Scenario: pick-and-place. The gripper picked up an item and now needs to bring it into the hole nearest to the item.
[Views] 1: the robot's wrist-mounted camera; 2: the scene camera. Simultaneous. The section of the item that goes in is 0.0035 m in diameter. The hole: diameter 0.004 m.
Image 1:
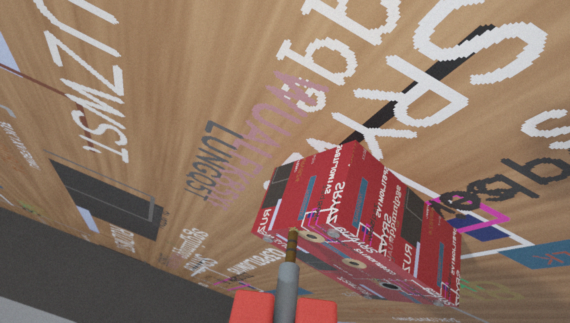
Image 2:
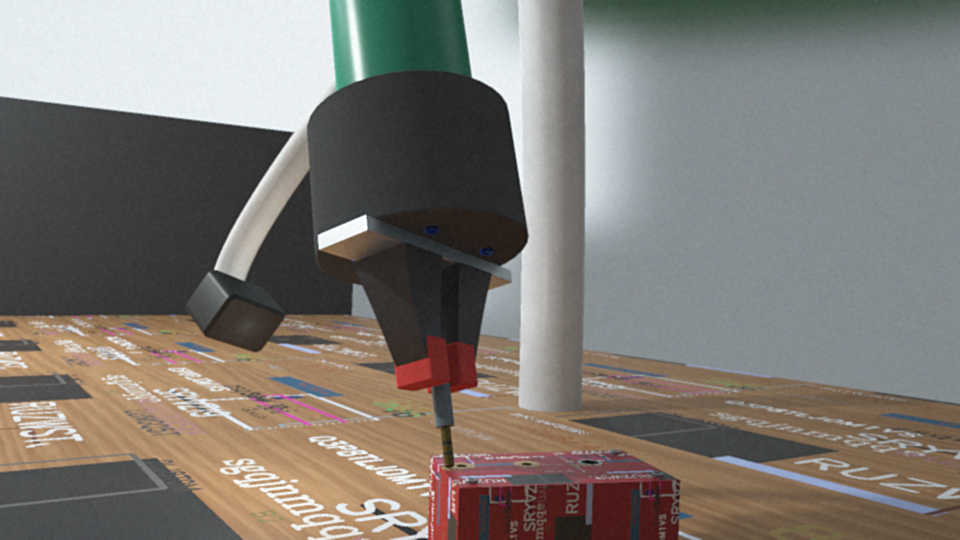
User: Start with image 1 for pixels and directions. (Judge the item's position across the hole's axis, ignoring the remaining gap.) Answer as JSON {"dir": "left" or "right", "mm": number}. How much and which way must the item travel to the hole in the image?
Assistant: {"dir": "right", "mm": 6.6}
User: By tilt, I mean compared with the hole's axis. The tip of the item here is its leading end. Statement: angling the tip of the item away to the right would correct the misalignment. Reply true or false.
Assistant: true
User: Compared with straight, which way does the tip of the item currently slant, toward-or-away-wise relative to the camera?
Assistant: Away from the camera
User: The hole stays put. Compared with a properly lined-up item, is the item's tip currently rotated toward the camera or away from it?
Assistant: The tip is rotated 19° away from the camera.
